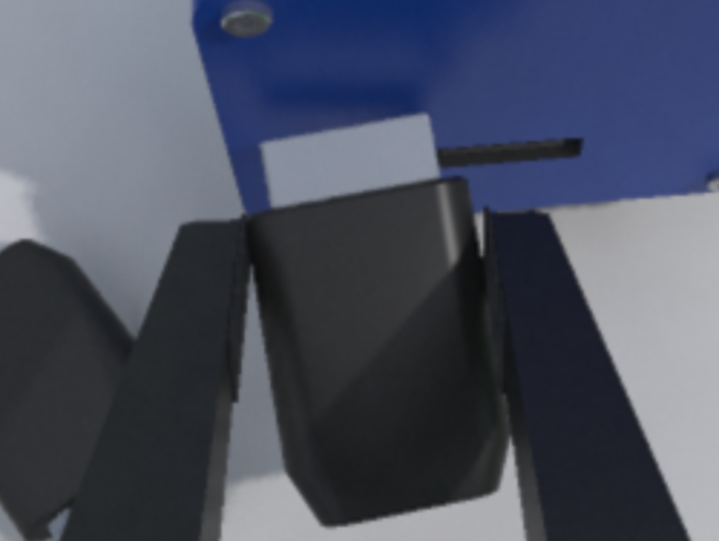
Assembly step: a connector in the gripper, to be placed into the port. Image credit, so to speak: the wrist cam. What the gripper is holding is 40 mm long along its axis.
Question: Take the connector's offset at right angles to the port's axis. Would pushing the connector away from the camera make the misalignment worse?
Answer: No
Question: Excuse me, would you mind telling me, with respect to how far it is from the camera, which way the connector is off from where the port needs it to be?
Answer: Too near the camera
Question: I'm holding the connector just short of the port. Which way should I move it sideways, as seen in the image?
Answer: Right.
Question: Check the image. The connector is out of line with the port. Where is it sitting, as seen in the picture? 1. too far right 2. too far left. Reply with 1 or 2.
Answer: 2
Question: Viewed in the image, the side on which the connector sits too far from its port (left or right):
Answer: Left
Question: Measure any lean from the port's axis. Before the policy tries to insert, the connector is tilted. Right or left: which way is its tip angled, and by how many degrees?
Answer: Left, 5 degrees
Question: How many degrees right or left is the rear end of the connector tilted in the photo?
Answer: 5° right.
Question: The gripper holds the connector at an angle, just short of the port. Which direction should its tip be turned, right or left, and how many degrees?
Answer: Right, 5 degrees
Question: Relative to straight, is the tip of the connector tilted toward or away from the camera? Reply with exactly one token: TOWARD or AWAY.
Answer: TOWARD
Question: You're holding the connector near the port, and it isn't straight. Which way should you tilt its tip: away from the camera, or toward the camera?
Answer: away
